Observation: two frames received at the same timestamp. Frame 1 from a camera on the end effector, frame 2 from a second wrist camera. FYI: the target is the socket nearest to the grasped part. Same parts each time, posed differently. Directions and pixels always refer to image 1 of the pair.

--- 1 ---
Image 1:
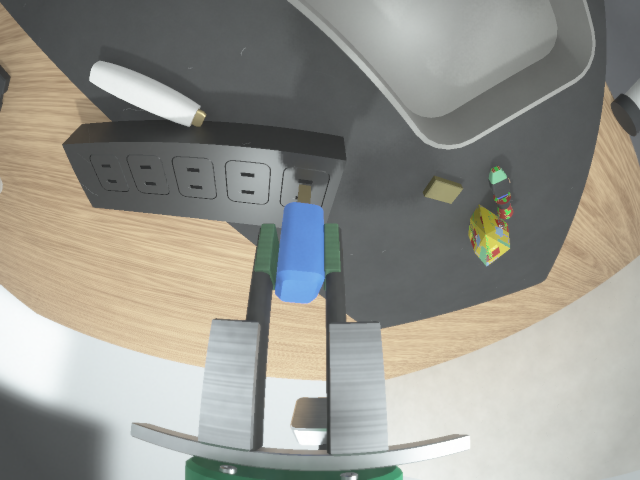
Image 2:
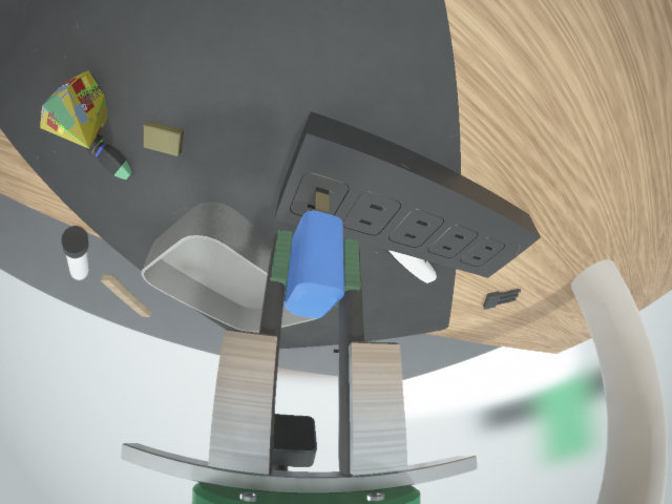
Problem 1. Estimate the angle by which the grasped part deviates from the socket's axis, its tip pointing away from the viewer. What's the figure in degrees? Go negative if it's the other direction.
0
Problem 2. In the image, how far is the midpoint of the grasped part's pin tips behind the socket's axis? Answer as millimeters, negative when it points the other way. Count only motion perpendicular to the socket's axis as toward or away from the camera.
0.2
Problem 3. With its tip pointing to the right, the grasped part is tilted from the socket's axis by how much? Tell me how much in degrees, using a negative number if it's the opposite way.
0
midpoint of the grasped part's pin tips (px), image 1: (303, 194)
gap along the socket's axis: 2.9 mm

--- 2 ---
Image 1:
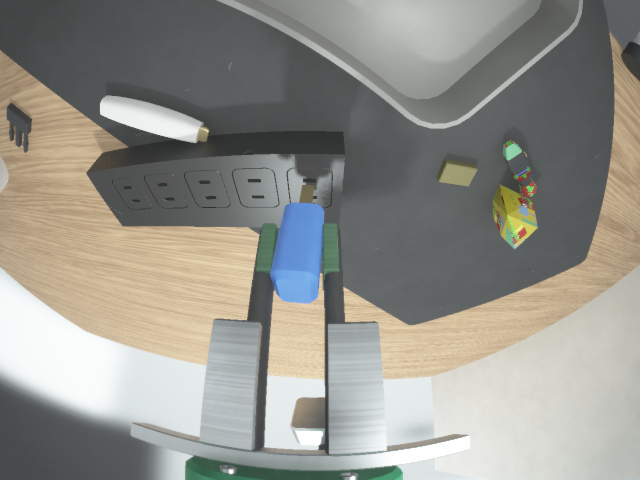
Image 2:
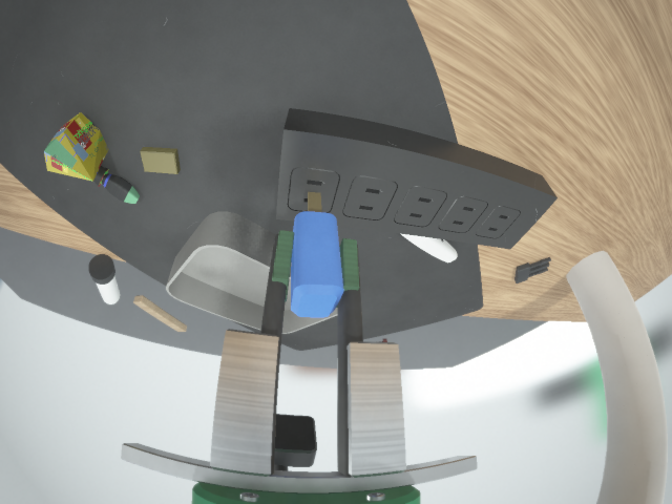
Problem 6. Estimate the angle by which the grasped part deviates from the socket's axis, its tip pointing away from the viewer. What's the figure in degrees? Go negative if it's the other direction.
0
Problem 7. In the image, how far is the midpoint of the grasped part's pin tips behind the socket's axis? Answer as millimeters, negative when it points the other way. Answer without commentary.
-1.5
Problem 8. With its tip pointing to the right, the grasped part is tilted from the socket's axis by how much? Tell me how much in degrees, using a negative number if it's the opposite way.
3
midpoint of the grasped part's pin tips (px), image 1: (308, 194)
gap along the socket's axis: 5.9 mm
